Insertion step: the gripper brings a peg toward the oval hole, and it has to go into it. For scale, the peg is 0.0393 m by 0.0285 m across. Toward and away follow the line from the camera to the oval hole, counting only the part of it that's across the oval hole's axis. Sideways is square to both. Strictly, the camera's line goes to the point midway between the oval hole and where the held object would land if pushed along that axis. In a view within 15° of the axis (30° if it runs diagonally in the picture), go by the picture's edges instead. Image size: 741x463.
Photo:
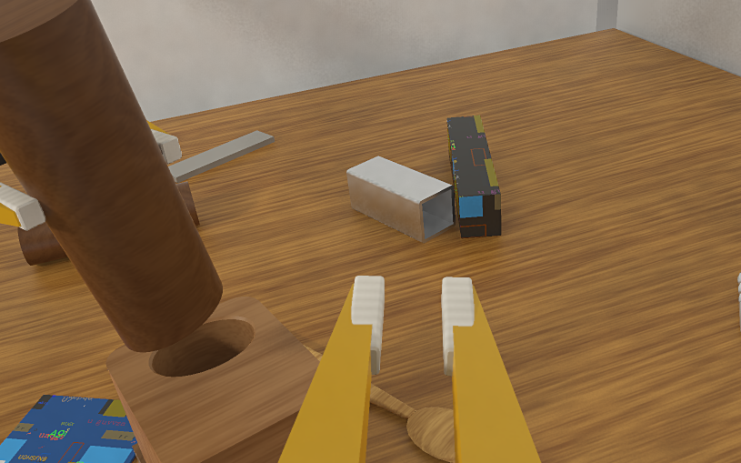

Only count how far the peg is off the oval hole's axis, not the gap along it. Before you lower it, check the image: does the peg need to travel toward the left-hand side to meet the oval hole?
No
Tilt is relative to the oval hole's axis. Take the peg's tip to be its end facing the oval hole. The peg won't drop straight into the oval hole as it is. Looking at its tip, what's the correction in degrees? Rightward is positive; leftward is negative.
-8°
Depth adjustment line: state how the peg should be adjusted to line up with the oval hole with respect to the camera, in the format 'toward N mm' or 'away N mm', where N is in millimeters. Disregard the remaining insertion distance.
away 16 mm
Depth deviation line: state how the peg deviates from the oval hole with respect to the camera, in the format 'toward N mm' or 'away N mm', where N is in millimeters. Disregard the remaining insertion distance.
toward 16 mm
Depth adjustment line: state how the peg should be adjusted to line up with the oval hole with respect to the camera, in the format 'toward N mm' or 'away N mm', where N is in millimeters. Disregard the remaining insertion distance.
away 16 mm
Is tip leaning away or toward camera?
away
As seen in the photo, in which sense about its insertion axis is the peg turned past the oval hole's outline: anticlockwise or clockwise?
anticlockwise
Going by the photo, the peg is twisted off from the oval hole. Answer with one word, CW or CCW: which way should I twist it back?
CW
